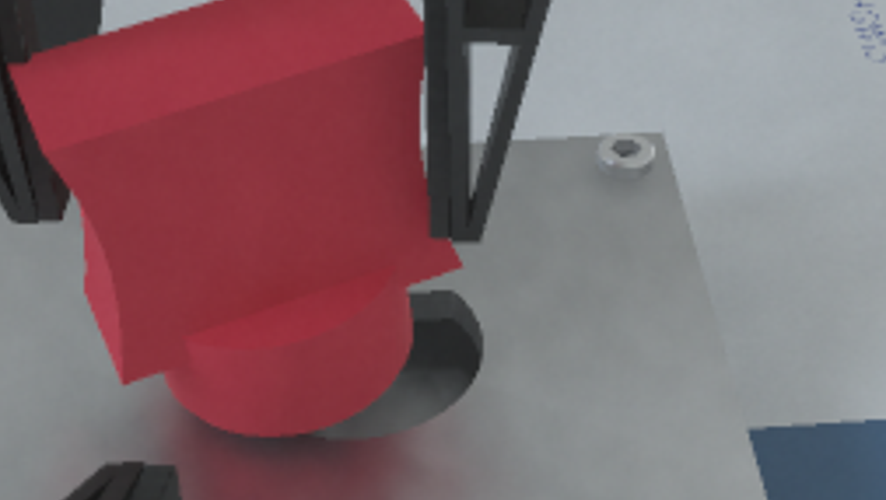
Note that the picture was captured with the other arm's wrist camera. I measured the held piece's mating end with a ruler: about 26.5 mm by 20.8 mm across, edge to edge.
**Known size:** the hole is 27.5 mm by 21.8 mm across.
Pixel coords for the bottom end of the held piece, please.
[290, 349]
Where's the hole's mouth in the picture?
[354, 346]
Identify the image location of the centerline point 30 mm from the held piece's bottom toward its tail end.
[234, 119]
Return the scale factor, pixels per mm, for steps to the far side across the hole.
6.4
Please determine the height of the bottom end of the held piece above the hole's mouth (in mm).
2 mm
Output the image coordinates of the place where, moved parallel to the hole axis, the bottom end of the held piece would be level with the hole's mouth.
[291, 360]
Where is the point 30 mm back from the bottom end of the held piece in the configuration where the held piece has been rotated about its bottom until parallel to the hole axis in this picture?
[266, 116]
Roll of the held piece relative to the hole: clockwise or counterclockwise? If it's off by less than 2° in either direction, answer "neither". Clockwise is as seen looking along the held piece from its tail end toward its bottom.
counterclockwise
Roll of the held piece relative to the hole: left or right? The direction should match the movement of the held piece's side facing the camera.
right
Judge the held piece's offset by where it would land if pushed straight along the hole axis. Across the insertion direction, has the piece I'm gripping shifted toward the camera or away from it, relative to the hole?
It has shifted toward the camera.
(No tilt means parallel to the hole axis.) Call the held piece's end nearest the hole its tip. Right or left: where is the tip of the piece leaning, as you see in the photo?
right
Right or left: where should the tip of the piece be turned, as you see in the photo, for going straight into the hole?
left
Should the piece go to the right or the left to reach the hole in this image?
The right
